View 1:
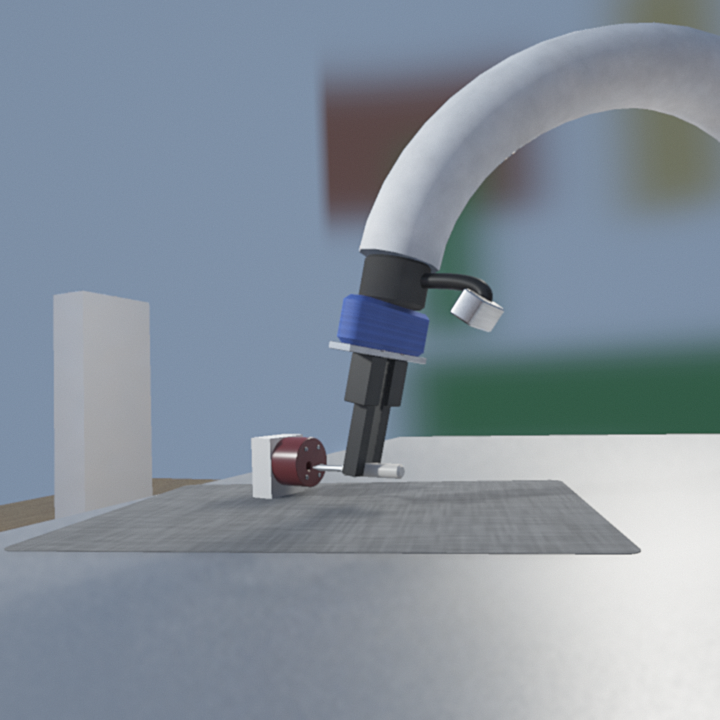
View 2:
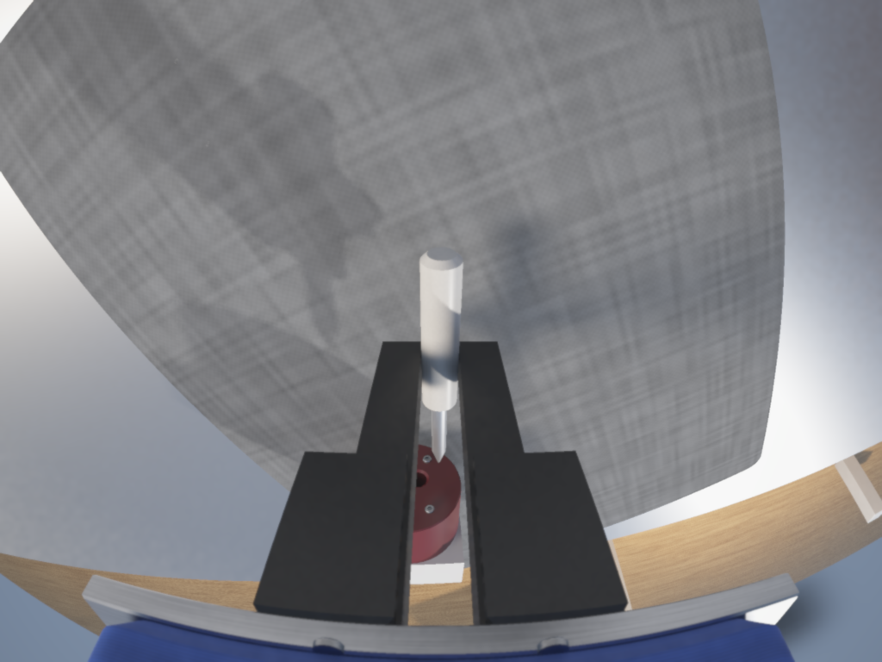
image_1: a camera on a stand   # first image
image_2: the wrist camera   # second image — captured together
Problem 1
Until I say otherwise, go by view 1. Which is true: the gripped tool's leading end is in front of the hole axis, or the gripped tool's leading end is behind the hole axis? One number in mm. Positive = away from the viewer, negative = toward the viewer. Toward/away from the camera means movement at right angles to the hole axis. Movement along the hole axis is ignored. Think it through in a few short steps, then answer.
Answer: View 1: tip at [313, 467], hole at [309, 466]
View 2: tip at [438, 461], hole at [417, 478]
Let g be the gap along the axis, d the offset away from view 1's camera, and s the offset downward in view 1
s ≈ 1.0 mm
In view 1 it looks 4.0 mm out along the axis: 0.77 g + 0.64 d = 4.0
In view 2 it looks 9.3 mm across the axis (right is positive): -0.99 d + 0.16 s = 9.3
Solving: g = 12.9 mm, d = -9.2 mm
=> -9.2
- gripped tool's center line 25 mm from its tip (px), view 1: [333, 468]
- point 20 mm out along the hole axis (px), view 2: [416, 451]
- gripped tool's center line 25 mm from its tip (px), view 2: [439, 423]
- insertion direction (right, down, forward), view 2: [-0.01, 0.79, 0.61]
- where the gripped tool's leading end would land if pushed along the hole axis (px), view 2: [438, 478]
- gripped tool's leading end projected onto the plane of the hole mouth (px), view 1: [302, 466]
